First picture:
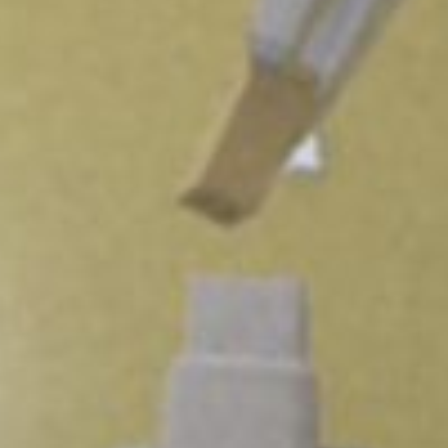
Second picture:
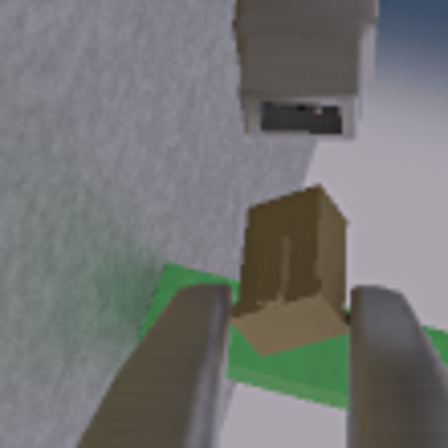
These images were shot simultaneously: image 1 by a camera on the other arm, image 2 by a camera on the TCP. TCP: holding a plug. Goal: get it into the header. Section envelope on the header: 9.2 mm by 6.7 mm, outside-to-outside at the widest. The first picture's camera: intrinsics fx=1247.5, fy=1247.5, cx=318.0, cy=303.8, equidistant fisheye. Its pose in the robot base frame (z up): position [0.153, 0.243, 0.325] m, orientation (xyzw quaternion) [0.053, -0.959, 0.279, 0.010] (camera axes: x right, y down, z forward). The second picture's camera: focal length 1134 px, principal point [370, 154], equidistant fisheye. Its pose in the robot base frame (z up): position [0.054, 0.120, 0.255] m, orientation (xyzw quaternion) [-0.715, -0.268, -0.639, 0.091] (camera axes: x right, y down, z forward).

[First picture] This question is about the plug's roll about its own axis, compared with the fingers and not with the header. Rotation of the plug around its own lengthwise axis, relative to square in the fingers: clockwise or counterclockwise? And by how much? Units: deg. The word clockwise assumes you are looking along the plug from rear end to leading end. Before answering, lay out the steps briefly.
Across its leading end, its midline runs from [185, 191] to [243, 222]
Square in the fingers, that would run from [184, 196] to [245, 218]
So it's rolled about 26° counterclockwise
=> 26° counterclockwise
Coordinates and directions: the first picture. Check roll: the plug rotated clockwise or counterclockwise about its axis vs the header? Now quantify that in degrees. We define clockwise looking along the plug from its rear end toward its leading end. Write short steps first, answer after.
Across its leading end, its midline runs from [185, 191] to [243, 222]
Matched to the header, that would run from [184, 196] to [245, 218]
So it's rolled about 26° counterclockwise
=> 26° counterclockwise
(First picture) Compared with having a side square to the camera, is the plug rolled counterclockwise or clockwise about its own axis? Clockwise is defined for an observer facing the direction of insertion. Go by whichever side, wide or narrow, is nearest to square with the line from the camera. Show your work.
Across its leading end, its midline runs from [185, 191] to [243, 222]
Square to the camera, that would run from [184, 193] to [245, 221]
So it's rolled about 11° counterclockwise
=> Counterclockwise
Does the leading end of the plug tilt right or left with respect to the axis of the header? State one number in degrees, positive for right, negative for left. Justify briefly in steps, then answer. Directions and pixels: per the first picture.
Leading end at [214, 207]
10 mm back along its center line: [254, 120]
If it were straight, that would be at [223, 116]
The difference has a component of 31.5 px right
At about 10.0 px/mm, that's 31.5 / 10.0 = 3.2 mm
Its rear end leans asin(3.2 / 10) = 19° that way, so its leading end points left
=> -19
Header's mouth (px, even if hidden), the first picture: [252, 300]
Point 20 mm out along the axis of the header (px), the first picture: [266, 113]
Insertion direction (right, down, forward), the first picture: [-0.05, 0.94, -0.34]
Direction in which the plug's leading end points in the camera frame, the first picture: [-0.37, 0.89, -0.27]
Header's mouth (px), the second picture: [299, 118]
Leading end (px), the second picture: [297, 212]
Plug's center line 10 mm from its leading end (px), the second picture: [293, 282]
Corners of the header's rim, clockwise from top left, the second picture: [255, 102], [340, 105], [341, 134], [260, 131]
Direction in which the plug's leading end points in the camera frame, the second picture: [0.01, -0.70, 0.71]
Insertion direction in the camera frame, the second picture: [0.05, -0.89, 0.45]
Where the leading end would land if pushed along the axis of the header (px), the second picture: [303, 136]
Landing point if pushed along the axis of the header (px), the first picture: [207, 297]
